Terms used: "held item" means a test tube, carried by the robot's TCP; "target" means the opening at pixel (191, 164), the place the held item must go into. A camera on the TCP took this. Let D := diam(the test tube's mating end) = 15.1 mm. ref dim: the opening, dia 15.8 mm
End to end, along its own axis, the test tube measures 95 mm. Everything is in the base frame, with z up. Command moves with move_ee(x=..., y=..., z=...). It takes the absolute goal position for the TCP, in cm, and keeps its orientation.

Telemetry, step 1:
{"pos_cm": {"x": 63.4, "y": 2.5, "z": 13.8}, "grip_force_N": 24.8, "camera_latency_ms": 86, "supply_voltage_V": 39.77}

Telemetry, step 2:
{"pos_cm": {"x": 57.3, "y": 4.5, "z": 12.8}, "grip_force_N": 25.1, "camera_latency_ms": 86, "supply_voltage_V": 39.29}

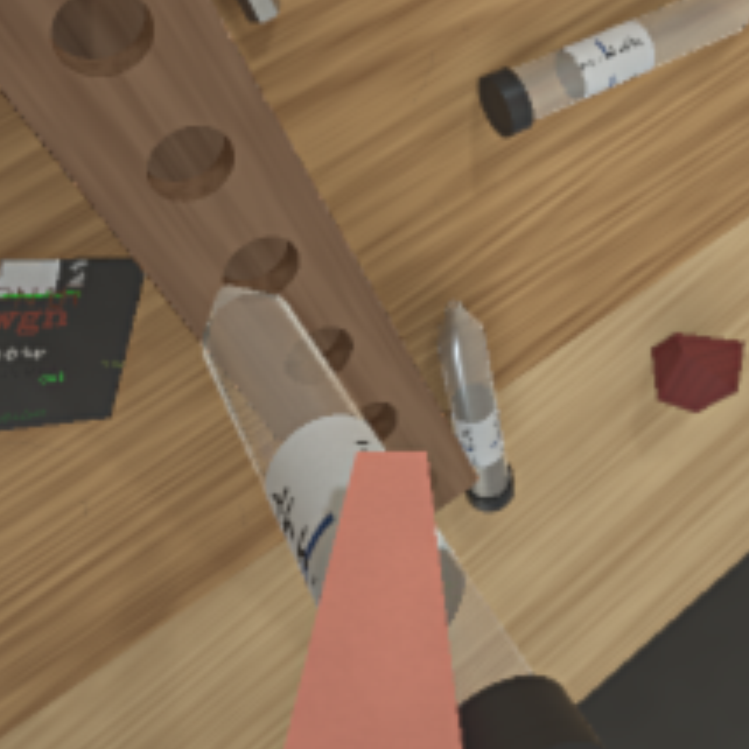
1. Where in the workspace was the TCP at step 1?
{"x": 63.4, "y": 2.5, "z": 13.8}
